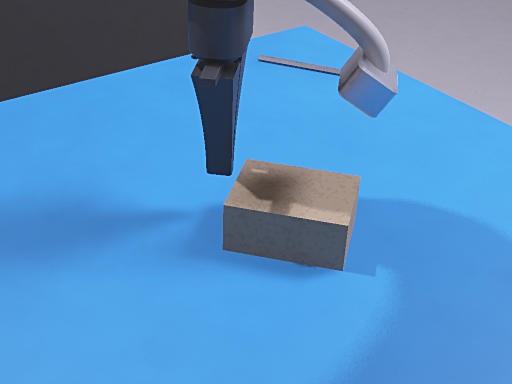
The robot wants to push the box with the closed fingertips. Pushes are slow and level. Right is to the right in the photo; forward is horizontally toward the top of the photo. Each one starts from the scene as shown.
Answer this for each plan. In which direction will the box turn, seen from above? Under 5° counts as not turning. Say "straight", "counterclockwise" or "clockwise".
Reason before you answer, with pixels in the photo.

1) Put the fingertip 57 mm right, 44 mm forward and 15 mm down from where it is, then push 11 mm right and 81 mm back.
Center of mass: (292, 212)
Path: (299, 160) to (322, 224)
Looking along the push, its line passes 18 mm left of the center of mass.
Pushing on the left turns it clockwise.
Answer: clockwise

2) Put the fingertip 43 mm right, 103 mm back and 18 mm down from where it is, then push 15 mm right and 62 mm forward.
Center of mass: (292, 212)
Path: (287, 294) to (307, 232)
Looking along the push, its line passes 12 mm right of the center of mass.
Pushing on the right turns it counterclockwise.
Answer: counterclockwise

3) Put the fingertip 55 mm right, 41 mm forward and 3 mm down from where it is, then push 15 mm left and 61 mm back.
Center of mass: (292, 212)
Path: (298, 147) to (279, 193)
Looking along the push, its line passes 10 mm right of the center of mass.
Pushing on the right turns it counterclockwise.
Answer: counterclockwise

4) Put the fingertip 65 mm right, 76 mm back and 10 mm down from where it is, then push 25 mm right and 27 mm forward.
Center of mass: (292, 212)
Path: (323, 256) to (359, 231)
Looking along the push, its line passes 46 mm right of the center of mass.
Pushing on the right turns it counterclockwise.
Answer: counterclockwise

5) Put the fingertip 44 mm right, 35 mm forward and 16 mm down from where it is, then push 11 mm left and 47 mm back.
Center of mass: (292, 212)
Path: (282, 167) to (267, 203)
Looking along the push, its line passes 19 mm right of the center of mass.
Pushing on the right turns it counterclockwise.
Answer: counterclockwise

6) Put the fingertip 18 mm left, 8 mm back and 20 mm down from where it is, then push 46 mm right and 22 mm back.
Center of mass: (292, 212)
Path: (193, 202) to (261, 223)
Looking along the push, its line passes 11 mm right of the center of mass.
Pushing on the right turns it counterclockwise.
Answer: counterclockwise
